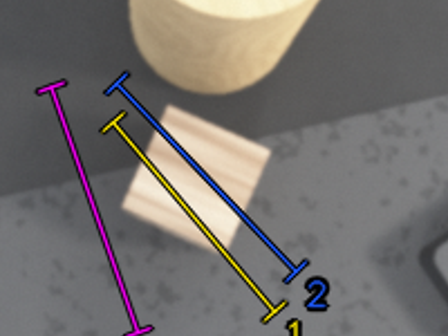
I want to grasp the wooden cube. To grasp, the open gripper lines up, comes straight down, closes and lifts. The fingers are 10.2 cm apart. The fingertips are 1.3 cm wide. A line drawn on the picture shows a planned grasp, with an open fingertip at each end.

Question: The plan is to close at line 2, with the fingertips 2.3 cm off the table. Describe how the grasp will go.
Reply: It's held firmly, and lifts cleanly.
